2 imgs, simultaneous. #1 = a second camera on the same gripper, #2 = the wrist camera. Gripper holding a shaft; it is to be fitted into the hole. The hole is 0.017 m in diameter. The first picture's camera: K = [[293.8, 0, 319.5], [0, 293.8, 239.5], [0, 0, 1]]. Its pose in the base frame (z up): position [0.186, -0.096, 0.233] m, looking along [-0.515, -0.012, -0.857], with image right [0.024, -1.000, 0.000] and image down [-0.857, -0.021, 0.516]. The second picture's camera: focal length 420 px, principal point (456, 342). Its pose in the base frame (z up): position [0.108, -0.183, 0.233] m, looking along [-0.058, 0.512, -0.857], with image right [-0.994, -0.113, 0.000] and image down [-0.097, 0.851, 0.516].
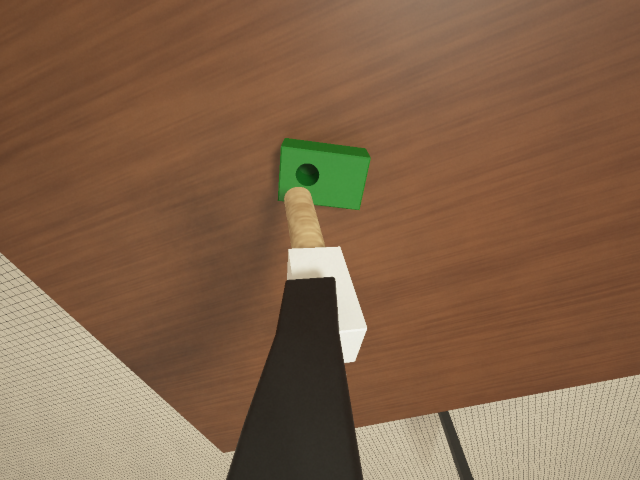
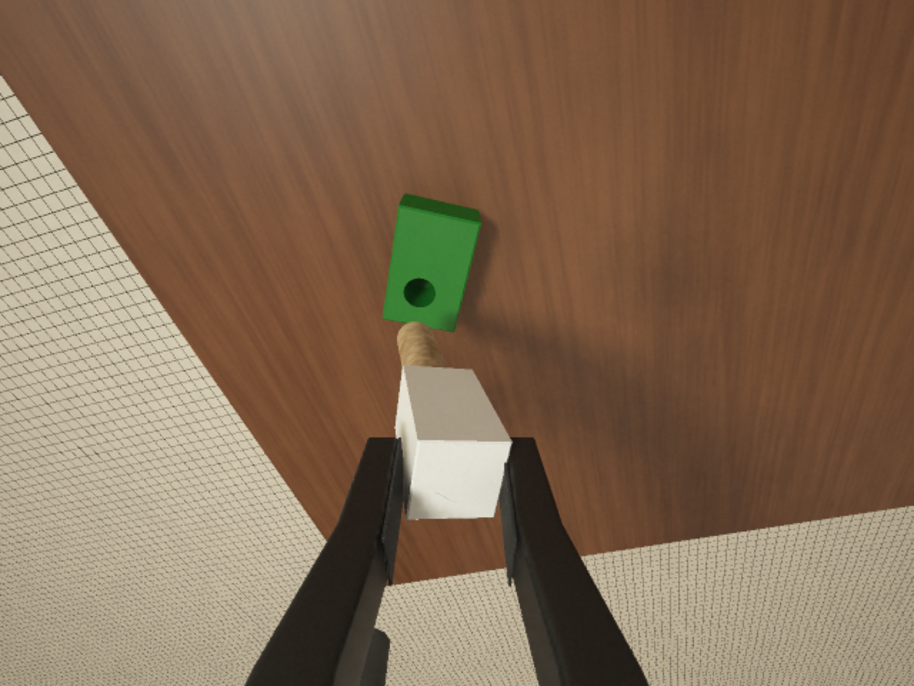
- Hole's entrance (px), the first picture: (307, 174)
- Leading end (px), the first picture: (297, 198)
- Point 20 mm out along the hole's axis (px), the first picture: (306, 184)
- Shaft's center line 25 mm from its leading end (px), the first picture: (303, 224)
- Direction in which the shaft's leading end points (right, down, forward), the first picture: [-0.17, -0.66, 0.73]
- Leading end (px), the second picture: (415, 338)
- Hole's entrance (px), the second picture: (419, 293)
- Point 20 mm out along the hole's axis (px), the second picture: (416, 310)
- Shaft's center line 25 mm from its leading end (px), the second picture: (421, 360)
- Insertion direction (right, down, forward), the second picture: [0.00, -0.52, 0.86]
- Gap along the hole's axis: 40 mm
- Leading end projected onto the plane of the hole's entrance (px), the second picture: (421, 300)
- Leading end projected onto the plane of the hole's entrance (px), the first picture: (301, 176)
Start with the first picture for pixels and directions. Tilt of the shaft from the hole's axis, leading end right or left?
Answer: Left
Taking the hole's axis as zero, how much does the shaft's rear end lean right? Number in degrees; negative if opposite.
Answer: 12
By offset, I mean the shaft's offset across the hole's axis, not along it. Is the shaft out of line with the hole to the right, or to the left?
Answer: left
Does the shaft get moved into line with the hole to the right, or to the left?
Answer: right
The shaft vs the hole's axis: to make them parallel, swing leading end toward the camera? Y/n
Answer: No
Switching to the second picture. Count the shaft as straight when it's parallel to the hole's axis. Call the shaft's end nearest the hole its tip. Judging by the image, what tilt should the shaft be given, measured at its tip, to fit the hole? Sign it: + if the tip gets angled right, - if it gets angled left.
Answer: 9°
